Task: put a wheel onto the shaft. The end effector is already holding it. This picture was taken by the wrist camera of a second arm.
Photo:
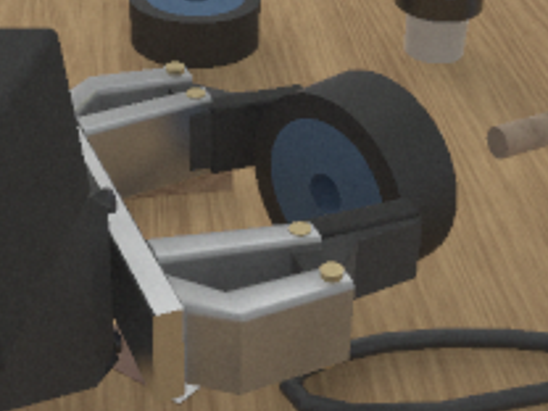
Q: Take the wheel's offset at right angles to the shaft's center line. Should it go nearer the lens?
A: Yes
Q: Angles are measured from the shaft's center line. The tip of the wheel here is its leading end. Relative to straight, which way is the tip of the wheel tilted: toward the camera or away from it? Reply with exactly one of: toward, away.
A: away
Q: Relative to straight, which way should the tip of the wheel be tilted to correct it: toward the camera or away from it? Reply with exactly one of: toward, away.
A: toward
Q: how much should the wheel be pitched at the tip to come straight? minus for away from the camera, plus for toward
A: +11.4°
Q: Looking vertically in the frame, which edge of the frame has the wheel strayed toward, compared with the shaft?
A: The top edge
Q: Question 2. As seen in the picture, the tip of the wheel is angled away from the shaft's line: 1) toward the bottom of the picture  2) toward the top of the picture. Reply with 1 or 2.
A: 2
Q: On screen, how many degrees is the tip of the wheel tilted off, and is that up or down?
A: 8.7°, up
